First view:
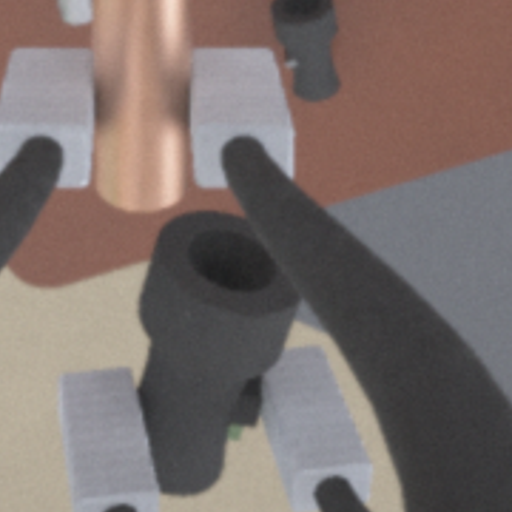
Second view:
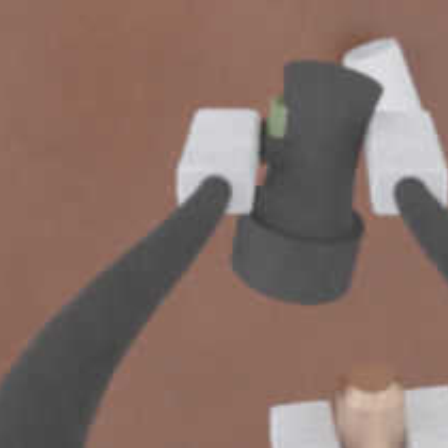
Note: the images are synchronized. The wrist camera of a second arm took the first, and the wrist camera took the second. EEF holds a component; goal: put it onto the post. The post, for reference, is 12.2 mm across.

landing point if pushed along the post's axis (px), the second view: (292, 357)
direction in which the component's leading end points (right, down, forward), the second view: [-0.20, 0.95, 0.22]
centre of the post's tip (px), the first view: (141, 193)
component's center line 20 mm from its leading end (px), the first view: (196, 365)
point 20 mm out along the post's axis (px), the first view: (141, 312)
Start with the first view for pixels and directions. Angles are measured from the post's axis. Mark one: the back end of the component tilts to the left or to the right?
left
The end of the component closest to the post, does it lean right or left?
It leans right.
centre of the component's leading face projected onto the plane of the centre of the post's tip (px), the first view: (235, 155)
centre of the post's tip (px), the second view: (370, 378)
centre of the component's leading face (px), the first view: (231, 259)
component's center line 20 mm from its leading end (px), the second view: (313, 168)
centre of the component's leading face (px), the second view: (290, 270)
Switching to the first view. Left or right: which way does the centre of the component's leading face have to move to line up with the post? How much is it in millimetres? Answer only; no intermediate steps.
12.4 mm left
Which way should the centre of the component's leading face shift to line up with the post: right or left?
left
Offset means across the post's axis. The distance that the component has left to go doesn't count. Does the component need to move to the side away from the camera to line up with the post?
No
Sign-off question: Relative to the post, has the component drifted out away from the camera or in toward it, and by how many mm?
Out away from the camera, 9.0 mm
